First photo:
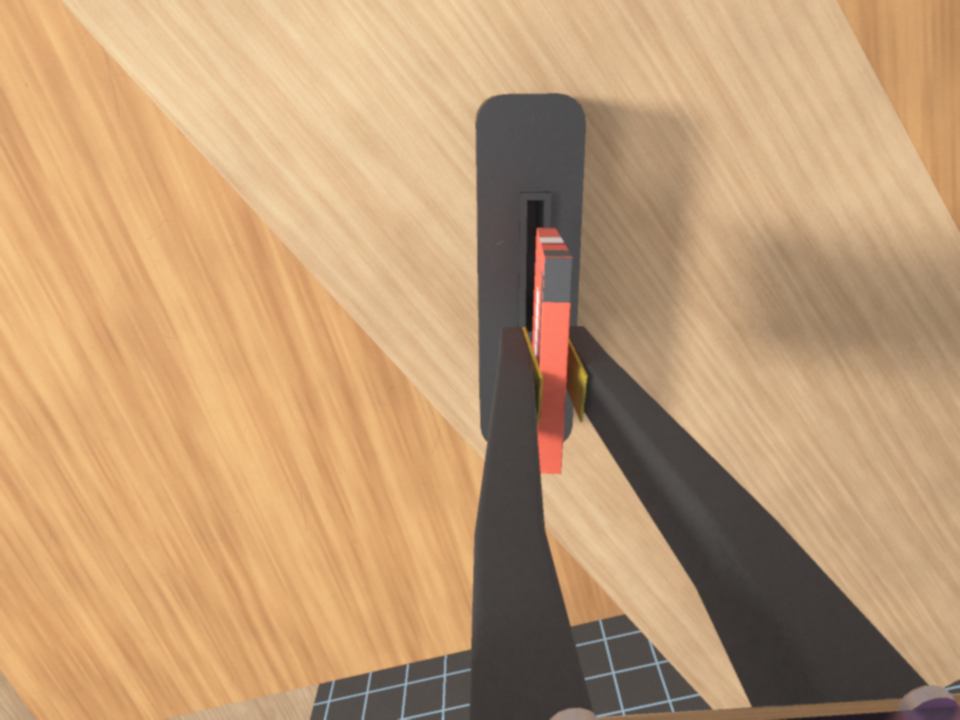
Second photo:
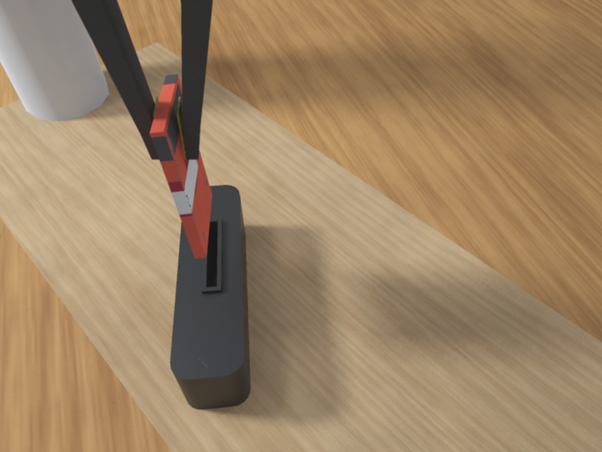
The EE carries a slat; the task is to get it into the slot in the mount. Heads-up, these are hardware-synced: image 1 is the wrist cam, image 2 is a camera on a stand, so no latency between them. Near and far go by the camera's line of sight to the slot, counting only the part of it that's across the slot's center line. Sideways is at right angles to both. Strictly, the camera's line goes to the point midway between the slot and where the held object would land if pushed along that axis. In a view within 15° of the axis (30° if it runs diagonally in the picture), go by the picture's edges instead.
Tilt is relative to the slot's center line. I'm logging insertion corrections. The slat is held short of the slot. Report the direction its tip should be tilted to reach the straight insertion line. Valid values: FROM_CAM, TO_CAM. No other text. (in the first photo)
TO_CAM
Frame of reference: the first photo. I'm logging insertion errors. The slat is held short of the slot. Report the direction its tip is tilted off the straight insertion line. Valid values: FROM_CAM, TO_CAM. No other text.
FROM_CAM
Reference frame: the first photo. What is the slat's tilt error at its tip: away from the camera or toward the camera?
The tip is off by 7° away from the camera.
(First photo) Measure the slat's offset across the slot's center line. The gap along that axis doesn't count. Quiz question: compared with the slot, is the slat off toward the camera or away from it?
Away from it
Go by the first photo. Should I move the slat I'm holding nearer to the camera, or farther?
I should move it nearer.
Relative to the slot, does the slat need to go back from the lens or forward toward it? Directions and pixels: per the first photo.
Forward toward the lens, 4.3 mm.
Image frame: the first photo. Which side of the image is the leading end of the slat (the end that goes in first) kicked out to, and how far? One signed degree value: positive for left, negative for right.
-2°
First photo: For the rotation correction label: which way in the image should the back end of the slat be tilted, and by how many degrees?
Right, 2°
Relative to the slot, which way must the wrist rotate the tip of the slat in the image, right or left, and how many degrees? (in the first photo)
Left, 2 degrees
